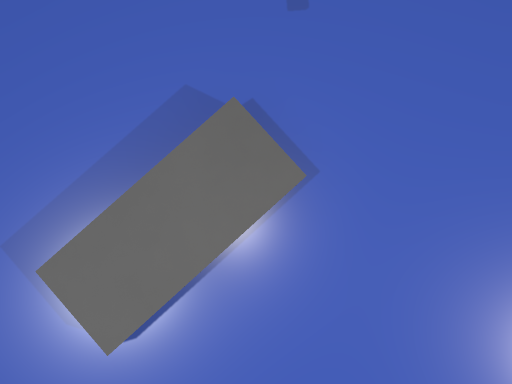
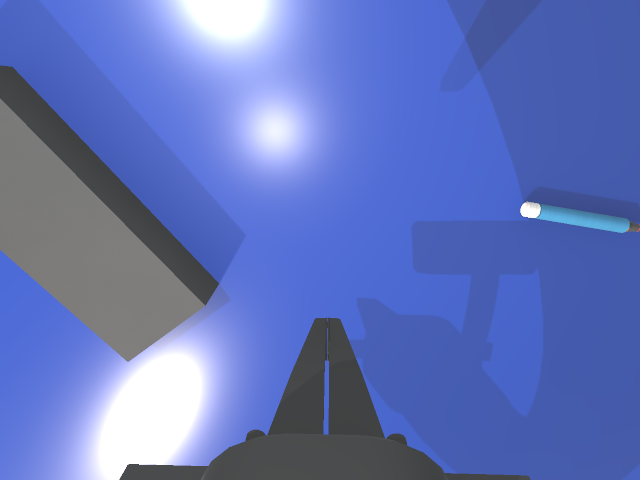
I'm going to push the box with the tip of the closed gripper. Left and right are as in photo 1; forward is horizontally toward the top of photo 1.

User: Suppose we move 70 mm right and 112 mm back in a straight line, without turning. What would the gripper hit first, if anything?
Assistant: Nothing
